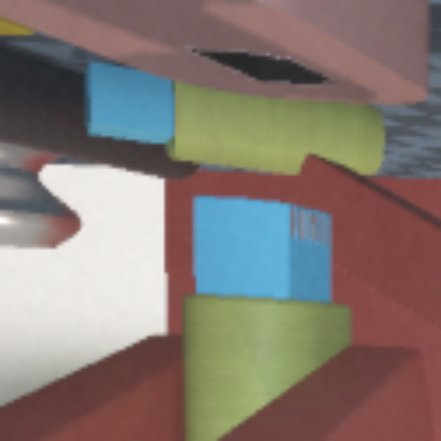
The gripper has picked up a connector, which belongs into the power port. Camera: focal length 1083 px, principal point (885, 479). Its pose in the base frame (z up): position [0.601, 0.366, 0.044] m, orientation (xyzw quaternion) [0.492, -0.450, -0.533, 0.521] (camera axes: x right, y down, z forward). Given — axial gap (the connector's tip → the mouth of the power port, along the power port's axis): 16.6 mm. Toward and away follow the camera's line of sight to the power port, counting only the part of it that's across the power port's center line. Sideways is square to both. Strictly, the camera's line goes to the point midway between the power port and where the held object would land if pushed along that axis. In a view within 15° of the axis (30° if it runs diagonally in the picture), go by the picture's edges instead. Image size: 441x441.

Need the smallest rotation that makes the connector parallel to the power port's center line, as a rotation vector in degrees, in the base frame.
[0, 0, 0]

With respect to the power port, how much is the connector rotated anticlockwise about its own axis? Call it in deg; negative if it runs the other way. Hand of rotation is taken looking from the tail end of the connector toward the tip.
0

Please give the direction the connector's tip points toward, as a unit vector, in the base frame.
[0.00, 0.00, -1.00]

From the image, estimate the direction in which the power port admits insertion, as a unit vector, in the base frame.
[0.00, 0.00, -1.00]

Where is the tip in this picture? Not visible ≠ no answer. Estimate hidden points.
(270, 206)

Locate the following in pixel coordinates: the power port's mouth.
(269, 68)

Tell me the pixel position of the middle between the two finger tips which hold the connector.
(295, 387)

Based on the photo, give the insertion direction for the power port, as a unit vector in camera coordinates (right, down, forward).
[0.06, -0.99, -0.11]

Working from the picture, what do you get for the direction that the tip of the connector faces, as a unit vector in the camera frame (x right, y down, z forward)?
[0.06, -0.99, -0.11]

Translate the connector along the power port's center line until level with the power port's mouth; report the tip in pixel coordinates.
(269, 68)
